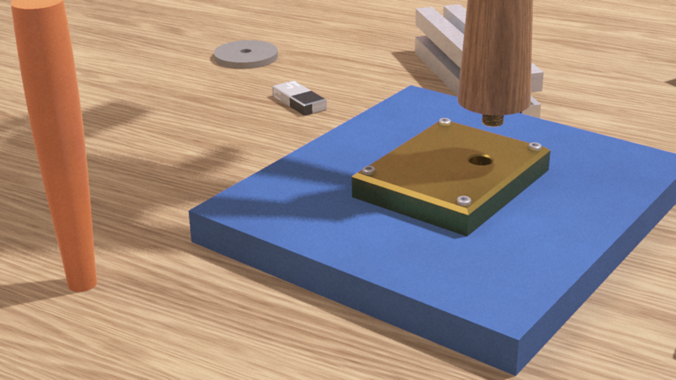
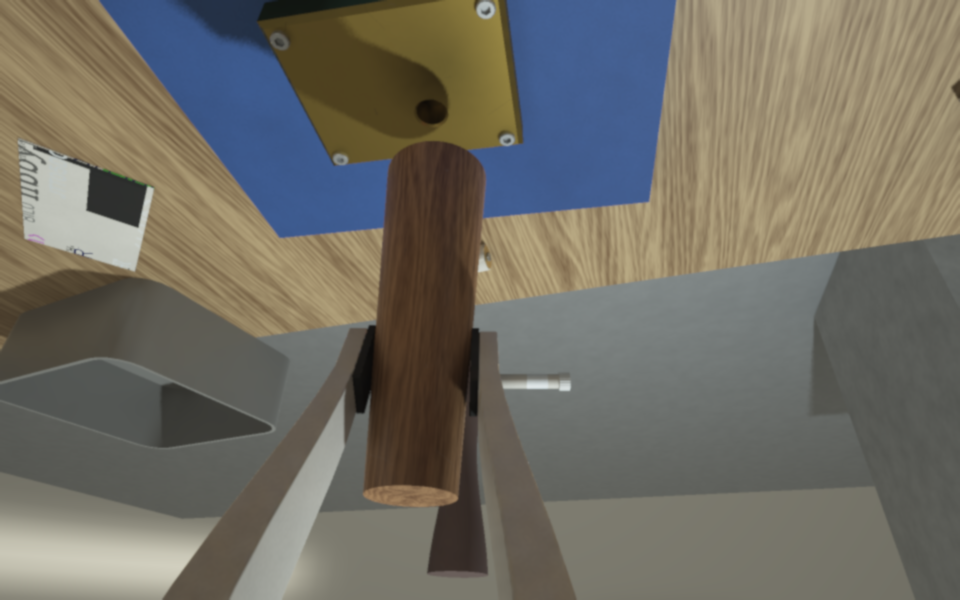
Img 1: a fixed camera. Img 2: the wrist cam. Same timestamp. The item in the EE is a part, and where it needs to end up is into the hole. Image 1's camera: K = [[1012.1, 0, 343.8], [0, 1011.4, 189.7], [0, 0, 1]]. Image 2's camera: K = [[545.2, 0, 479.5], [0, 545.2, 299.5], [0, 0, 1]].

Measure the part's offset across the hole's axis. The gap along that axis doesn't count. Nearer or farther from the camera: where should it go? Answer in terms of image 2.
nearer
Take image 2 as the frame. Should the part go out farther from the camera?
No
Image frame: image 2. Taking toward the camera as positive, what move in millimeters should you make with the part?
2 mm
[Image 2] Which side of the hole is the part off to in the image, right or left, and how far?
Right, 4 mm
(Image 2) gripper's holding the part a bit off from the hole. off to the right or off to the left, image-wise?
to the right
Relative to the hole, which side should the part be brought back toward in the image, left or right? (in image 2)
Left
